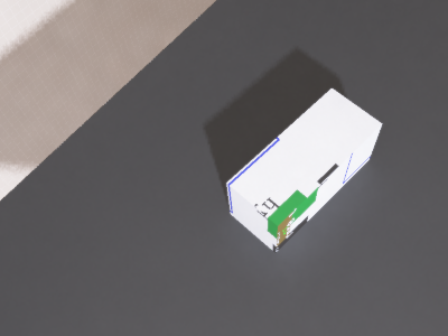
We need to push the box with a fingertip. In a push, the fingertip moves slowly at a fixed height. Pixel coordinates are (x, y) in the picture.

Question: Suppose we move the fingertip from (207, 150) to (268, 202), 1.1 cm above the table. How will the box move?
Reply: It slides, and turns counterclockwise by about 25° (seen from above).
